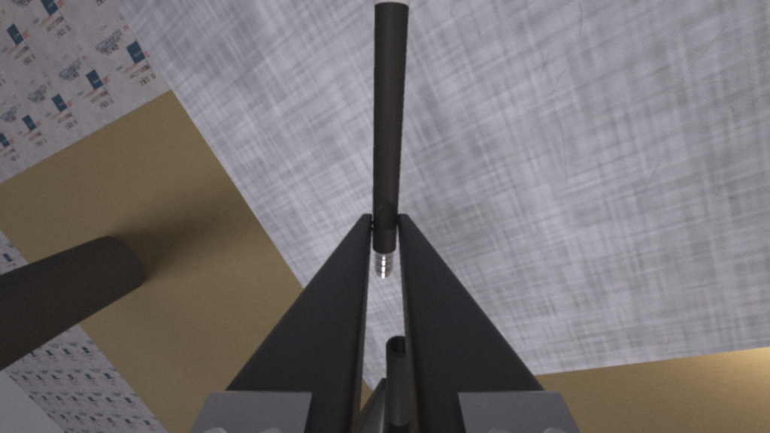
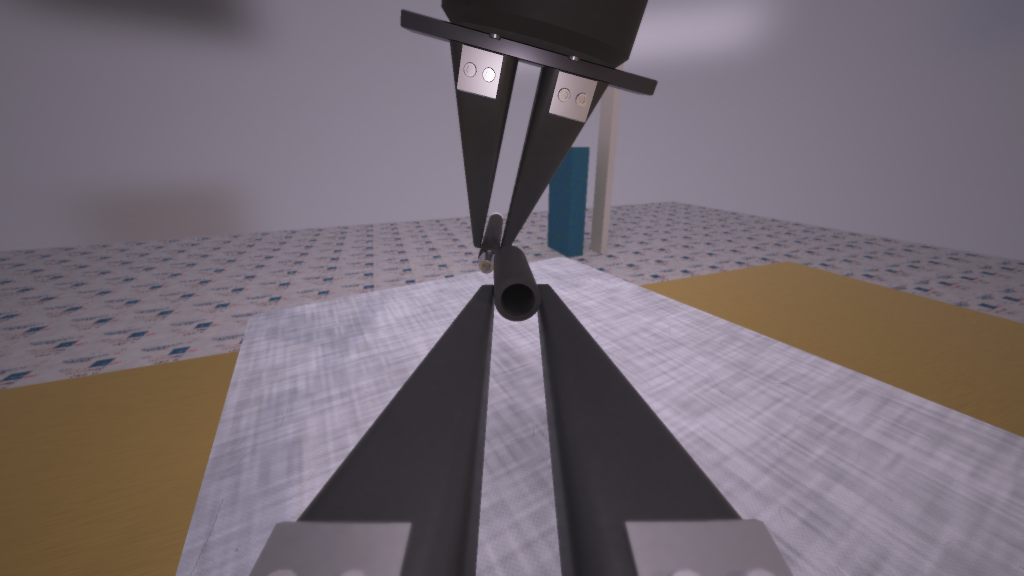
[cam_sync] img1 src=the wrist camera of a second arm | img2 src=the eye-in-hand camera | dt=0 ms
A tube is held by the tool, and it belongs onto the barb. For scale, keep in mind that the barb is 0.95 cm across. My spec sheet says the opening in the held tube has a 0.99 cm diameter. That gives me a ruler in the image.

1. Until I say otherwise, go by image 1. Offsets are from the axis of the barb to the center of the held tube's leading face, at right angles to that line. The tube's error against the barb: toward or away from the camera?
Toward
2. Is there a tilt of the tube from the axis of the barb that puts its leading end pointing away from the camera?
Yes
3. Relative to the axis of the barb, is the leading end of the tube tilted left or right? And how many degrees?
2.6 degrees left
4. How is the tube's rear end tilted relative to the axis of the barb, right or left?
Right
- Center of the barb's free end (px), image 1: [383, 272]
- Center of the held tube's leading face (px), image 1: [399, 345]
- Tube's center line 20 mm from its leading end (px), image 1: [399, 376]
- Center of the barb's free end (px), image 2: [486, 266]
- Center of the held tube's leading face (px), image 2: [509, 261]
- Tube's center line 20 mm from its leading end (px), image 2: [512, 275]
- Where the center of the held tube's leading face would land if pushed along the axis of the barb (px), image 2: [510, 241]
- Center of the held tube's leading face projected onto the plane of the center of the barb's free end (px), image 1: [403, 295]
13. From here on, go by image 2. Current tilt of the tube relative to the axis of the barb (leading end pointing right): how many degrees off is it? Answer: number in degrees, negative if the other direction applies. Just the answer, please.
-2.7
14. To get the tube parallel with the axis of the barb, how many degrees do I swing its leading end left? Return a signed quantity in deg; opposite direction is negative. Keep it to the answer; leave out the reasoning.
-2.7
